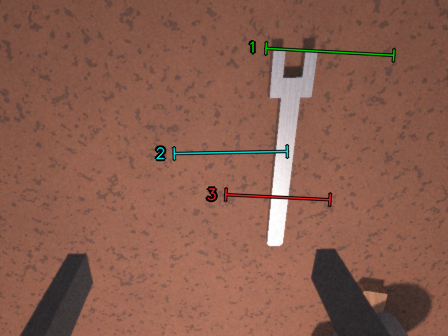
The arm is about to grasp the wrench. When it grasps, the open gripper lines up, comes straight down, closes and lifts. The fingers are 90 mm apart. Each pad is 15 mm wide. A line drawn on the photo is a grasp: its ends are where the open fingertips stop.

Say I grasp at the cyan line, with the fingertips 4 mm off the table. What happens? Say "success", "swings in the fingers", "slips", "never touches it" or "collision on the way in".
collision on the way in
